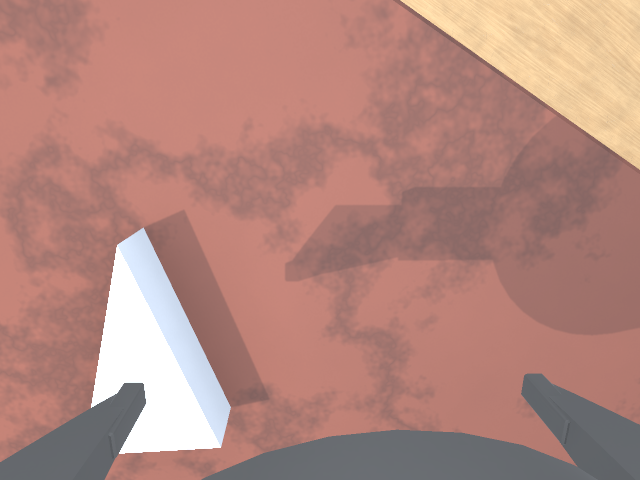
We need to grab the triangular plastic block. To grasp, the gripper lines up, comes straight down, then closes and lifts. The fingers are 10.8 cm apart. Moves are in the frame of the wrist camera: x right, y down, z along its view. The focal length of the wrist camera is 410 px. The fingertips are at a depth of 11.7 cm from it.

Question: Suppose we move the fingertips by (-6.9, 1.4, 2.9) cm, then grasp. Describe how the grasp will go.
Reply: The fingers miss it, and close on air.

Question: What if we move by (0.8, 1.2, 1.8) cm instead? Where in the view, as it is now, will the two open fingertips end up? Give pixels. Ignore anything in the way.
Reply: (195, 409) and (520, 400)
